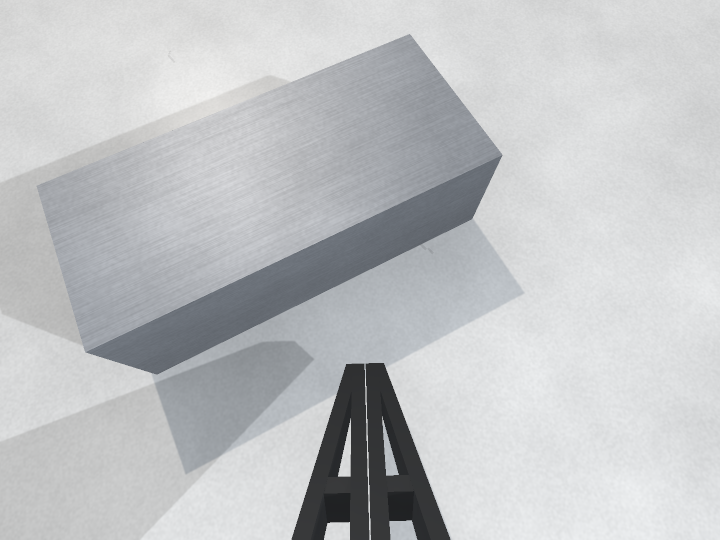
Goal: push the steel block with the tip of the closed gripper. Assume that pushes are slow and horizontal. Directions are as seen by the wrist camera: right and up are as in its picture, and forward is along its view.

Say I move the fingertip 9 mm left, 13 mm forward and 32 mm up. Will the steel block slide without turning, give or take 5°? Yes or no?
No

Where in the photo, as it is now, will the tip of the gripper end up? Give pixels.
(325, 214)

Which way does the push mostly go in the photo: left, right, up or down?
up

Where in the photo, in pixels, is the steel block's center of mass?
(283, 204)
